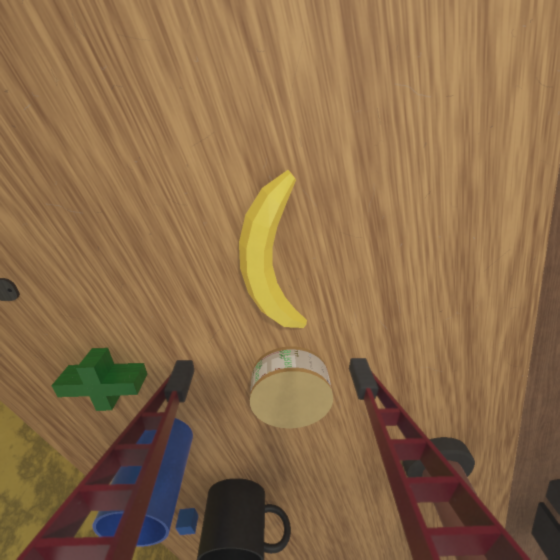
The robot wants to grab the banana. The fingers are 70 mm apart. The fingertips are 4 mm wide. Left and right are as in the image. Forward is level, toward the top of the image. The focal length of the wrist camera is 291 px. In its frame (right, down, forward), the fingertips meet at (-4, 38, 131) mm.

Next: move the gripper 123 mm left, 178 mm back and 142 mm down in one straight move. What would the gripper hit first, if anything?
The cross-shaped plastic part
